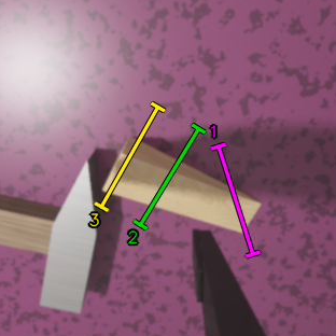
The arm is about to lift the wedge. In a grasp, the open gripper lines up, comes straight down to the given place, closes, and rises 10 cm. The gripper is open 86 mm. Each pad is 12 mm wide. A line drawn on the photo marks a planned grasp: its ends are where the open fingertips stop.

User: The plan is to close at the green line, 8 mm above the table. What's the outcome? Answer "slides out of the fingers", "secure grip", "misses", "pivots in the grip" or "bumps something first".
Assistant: secure grip
